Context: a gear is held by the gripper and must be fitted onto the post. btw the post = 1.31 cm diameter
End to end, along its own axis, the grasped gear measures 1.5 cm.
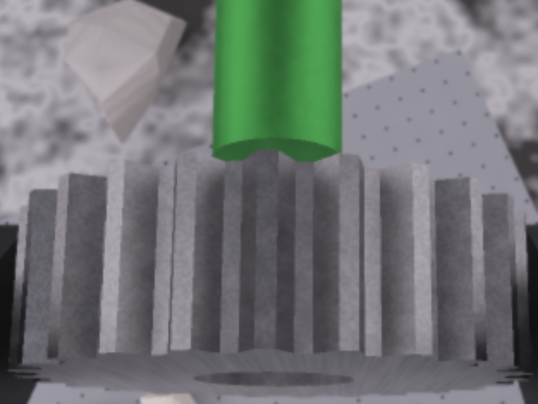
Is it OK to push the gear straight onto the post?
Yes. It's lined up and straight, so slide it straight on.
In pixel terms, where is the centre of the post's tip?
(277, 160)
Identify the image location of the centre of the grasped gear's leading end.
(276, 230)
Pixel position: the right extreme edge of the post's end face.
(342, 161)
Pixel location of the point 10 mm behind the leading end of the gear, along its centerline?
(274, 331)
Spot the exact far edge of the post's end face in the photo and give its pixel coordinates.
(277, 179)
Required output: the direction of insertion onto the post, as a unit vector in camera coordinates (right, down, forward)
[0.00, -0.98, 0.21]
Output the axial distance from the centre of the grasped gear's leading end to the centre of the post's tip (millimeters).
7
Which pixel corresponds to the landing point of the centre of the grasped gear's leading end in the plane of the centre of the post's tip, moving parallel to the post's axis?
(277, 160)
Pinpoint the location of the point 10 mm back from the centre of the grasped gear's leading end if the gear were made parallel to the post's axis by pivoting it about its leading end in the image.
(274, 331)
